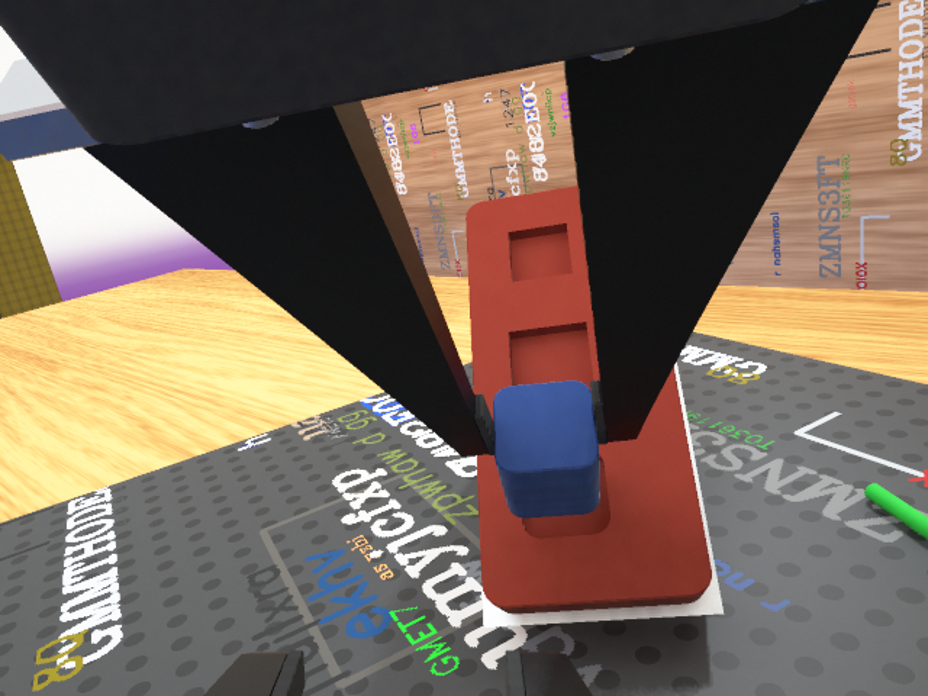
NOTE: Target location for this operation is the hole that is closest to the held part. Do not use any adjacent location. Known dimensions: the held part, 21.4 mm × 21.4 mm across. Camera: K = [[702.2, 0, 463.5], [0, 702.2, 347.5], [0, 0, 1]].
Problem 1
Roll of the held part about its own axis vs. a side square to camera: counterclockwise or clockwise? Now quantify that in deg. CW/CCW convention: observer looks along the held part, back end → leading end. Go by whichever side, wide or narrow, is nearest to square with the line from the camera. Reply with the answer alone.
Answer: 3° clockwise

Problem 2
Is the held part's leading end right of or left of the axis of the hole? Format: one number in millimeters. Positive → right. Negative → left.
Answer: -1.3

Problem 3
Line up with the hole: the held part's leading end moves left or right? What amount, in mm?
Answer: 1.3 mm right

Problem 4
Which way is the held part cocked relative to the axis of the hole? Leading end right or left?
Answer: left

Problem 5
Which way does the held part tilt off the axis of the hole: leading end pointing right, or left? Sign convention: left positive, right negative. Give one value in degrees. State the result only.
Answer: 3

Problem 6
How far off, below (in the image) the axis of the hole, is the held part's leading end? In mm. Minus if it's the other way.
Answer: 0.0

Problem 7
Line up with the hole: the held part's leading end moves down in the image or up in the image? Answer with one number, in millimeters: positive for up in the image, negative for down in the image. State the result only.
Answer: 0.0

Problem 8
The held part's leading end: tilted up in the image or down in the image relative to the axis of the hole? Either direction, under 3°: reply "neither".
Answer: down

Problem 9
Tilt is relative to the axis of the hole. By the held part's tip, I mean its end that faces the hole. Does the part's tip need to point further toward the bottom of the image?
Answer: No
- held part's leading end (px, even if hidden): (551, 474)
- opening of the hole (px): (563, 492)
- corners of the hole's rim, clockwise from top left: (517, 454), (601, 446), (612, 533), (523, 539)
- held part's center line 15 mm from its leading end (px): (546, 443)
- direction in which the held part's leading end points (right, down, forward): [0.16, 0.59, 0.79]
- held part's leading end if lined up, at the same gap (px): (556, 474)
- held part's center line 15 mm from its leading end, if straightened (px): (543, 455)
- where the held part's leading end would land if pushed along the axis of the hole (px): (558, 492)
